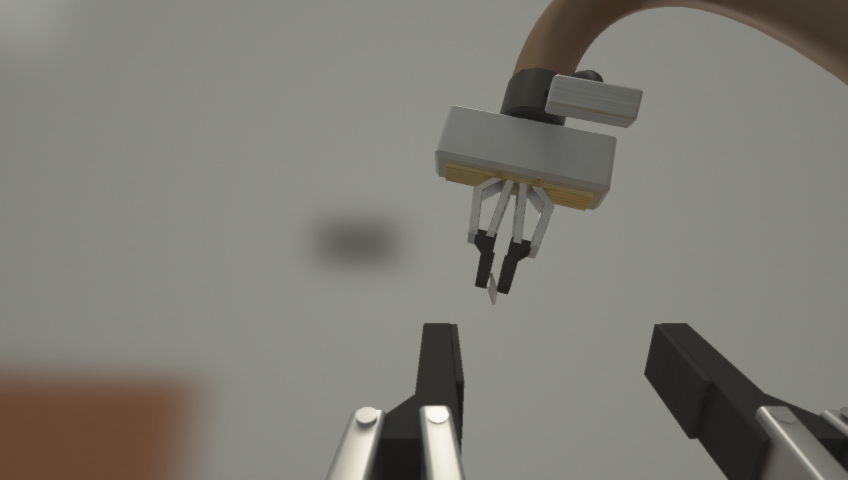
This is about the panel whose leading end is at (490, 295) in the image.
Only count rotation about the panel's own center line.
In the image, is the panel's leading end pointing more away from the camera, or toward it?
Toward

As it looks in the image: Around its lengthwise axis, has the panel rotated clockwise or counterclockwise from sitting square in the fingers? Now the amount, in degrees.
31° counterclockwise

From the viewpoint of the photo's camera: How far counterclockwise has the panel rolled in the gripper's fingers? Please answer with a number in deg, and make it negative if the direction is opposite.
31

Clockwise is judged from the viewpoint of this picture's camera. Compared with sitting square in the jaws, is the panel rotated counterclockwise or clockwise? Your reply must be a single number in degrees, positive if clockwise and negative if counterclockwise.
-31

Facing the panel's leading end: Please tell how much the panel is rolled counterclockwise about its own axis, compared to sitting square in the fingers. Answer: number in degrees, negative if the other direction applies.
31
